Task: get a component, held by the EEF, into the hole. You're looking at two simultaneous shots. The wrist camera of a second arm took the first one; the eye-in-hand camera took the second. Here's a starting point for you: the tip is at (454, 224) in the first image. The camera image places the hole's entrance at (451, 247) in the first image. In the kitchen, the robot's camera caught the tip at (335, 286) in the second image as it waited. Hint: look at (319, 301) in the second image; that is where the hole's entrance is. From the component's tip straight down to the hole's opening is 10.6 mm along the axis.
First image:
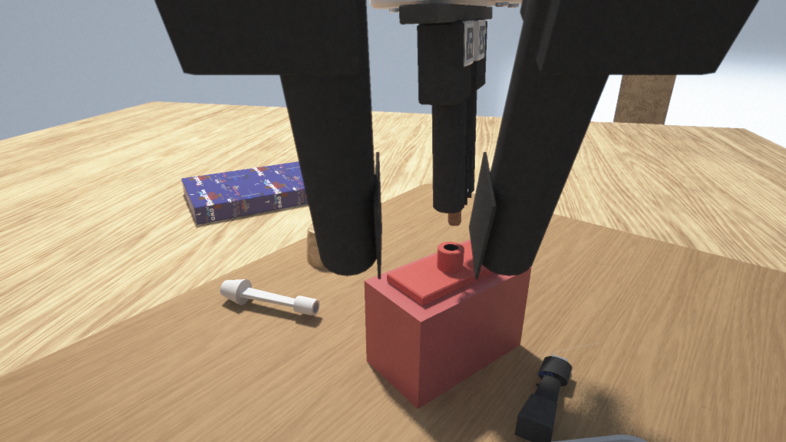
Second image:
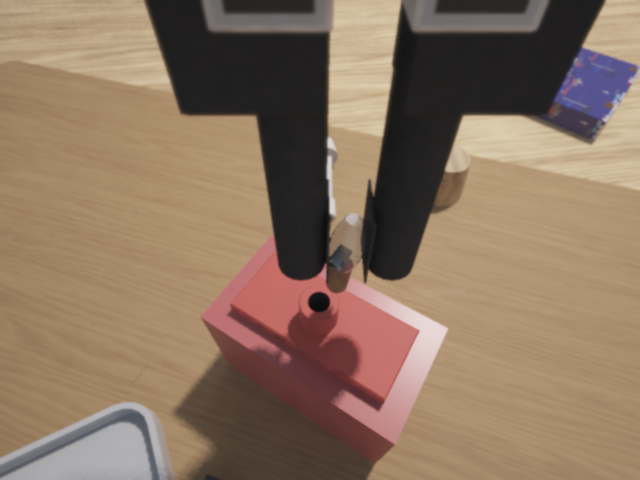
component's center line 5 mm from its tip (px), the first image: (454, 215)
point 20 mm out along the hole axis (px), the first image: (453, 211)
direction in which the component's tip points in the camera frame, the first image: [0.02, 0.96, 0.29]
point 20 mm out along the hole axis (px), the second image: (318, 270)
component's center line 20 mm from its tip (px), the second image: (346, 246)
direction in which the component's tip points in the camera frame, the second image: [-0.12, 0.64, 0.76]
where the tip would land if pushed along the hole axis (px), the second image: (334, 301)
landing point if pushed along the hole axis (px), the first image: (453, 243)
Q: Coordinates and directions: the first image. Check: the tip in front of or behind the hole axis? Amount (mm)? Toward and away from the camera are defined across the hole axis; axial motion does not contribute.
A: 5 mm behind
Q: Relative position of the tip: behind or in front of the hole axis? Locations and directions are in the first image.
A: behind
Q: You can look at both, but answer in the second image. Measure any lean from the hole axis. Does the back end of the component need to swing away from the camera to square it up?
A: No
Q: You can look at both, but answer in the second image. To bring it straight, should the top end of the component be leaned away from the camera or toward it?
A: Lean it 4 degrees toward the camera.
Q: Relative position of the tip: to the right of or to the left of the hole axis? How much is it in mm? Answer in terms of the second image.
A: 5 mm right
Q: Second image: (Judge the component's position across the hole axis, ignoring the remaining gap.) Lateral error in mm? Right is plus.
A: 5 mm
